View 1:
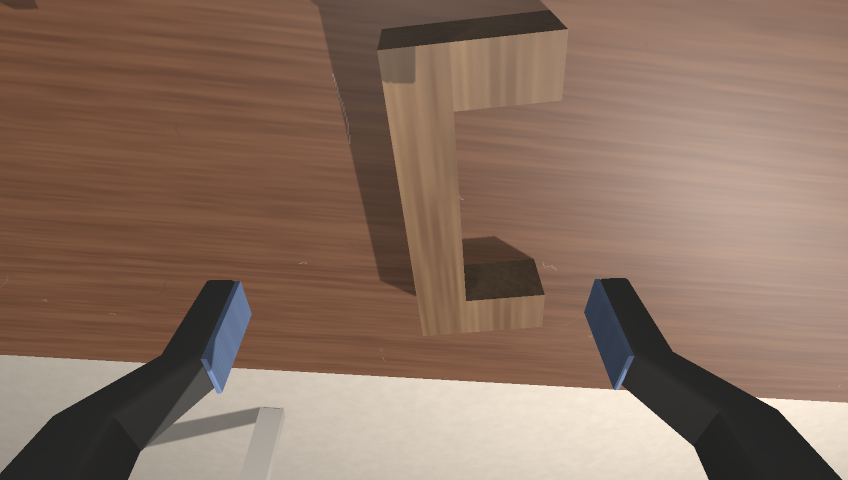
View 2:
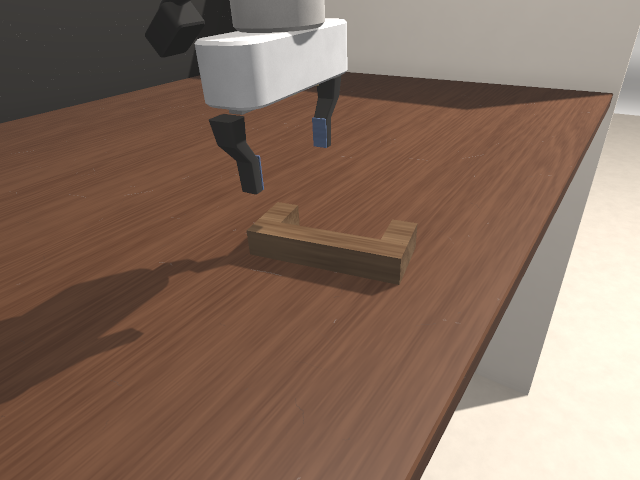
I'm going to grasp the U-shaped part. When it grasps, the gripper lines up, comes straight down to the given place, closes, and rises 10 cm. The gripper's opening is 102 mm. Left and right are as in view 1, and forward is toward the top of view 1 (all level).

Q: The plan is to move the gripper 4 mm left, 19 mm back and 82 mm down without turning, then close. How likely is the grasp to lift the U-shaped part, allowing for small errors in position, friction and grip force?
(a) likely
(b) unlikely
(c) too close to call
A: a
